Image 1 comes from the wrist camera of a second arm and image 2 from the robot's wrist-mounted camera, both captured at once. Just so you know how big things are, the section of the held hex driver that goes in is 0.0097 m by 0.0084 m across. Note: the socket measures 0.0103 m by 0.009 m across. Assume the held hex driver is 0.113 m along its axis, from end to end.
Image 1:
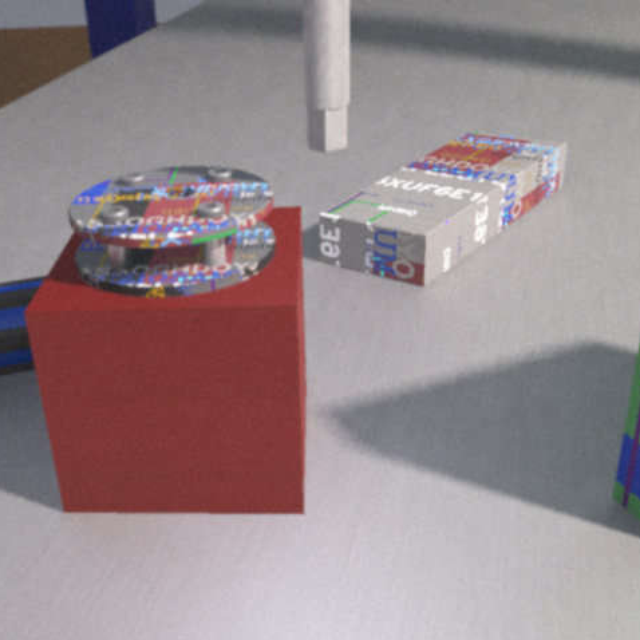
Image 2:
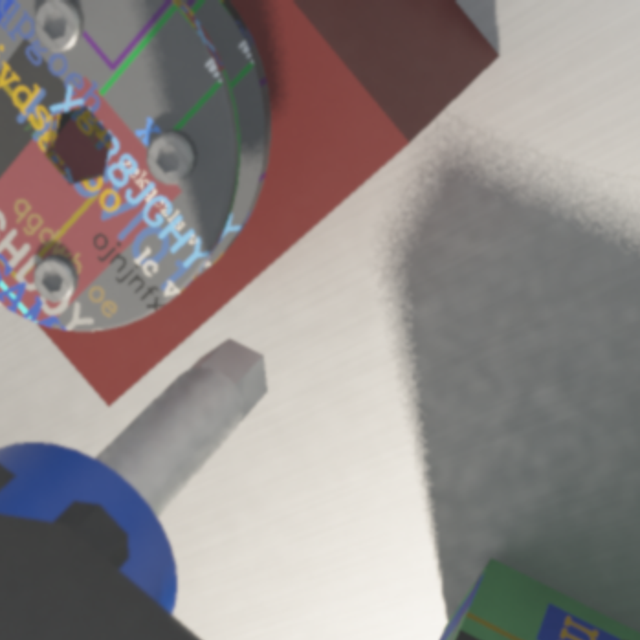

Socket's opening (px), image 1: (175, 193)
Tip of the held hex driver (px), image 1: (327, 147)
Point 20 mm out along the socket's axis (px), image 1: (166, 107)
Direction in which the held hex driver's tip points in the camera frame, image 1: [0.09, 0.85, 0.52]
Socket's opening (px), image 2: (77, 145)
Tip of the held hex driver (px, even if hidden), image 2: (235, 372)
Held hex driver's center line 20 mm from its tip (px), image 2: (172, 439)
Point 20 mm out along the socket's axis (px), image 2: (5, 187)
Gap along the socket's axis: 9 mm
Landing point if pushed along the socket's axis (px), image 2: (259, 347)
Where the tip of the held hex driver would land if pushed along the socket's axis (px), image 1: (328, 184)
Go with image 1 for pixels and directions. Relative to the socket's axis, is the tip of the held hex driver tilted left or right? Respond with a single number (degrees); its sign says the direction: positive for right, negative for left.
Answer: 0.1
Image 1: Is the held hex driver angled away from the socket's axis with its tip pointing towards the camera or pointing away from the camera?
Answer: Away
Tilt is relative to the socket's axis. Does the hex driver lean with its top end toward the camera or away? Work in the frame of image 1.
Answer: toward
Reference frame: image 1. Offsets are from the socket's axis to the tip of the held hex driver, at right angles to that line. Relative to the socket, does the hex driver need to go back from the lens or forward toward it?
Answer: Back from the lens, 2 mm.
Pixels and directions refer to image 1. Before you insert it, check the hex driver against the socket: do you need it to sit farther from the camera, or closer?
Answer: Farther
